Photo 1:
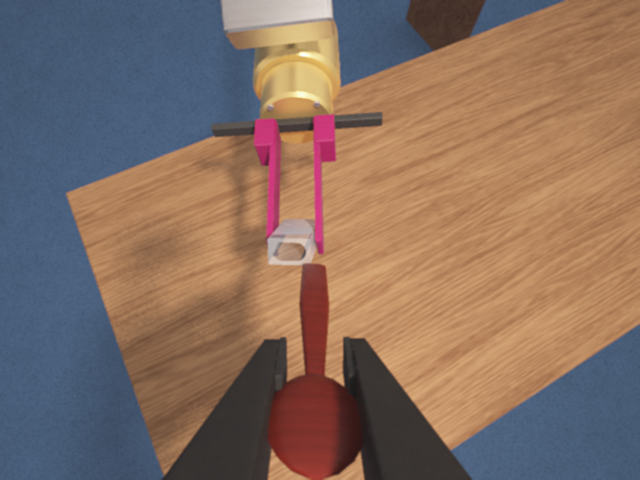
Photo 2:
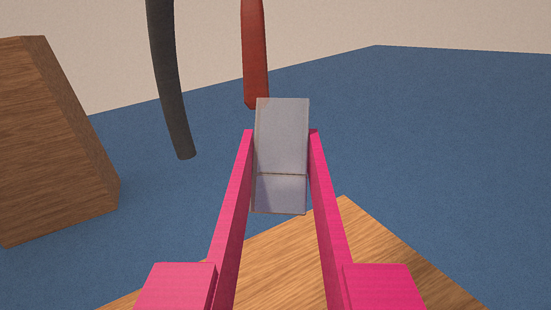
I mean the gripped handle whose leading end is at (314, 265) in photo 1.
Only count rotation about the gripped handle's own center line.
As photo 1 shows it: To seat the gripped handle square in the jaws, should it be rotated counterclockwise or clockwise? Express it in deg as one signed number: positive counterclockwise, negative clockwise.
6
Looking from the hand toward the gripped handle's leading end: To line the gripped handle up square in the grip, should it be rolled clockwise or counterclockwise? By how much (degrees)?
6 degrees counterclockwise
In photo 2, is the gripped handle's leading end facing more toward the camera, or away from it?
Toward
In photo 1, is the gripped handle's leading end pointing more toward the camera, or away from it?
Away
